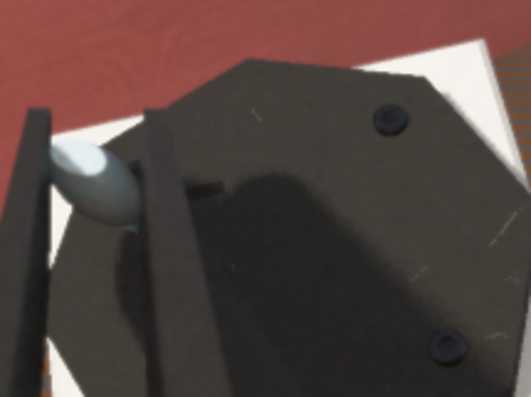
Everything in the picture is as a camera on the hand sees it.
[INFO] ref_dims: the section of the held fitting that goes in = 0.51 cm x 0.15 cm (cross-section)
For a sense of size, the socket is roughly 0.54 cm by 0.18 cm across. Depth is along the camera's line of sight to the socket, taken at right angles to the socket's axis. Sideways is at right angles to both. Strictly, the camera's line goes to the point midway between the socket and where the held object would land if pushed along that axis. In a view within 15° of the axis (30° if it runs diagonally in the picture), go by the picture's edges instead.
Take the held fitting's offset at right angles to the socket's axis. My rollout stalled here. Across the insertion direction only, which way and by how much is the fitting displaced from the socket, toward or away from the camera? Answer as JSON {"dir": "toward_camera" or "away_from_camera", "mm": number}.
{"dir": "toward_camera", "mm": 5.7}
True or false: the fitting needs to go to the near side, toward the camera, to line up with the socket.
False
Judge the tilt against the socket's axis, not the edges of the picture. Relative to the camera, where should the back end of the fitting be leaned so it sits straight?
Away from the camera
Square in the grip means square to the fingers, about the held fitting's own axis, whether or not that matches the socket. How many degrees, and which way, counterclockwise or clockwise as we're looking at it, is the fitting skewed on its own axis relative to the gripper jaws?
21 degrees clockwise
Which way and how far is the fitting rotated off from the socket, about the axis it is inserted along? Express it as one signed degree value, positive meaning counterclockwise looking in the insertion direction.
-31°
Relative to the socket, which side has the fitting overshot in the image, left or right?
Left
